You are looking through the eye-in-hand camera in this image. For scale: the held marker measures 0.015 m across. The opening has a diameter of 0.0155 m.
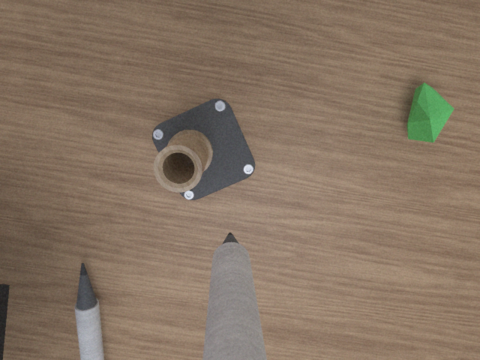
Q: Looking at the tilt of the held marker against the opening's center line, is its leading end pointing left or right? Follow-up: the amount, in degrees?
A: 0 deg
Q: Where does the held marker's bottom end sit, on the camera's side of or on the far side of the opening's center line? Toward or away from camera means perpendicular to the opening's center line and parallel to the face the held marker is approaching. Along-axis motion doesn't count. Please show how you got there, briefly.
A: Leading end at (230, 233), opening at (177, 169)
Gap along the axis ≈ 3.5 mm
Pushed straight in, it lands at (230, 230)
Its miss has a component of 45.3 px away from the camera
Scale that way ≈ 1.93 px/mm
Offset = 45.3 / 1.93 = 23.5 mm
So: Far side
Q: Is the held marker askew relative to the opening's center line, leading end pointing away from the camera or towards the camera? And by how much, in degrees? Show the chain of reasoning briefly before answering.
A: Leading end at (230, 233)
50 mm back along its center line: (231, 283)
If it were straight, that would be at (227, 294)
The difference has a component of 11.8 px towards the camera
At about 2.55 px/mm, that's 11.8 / 2.55 = 4.6 mm
Its tail end leans asin(4.6 / 50) = 5° that way, so its leading end points away from the camera
So: Away, 5 deg
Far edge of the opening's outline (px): (174, 184)
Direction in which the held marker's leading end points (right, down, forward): [-0.03, -0.19, 0.98]
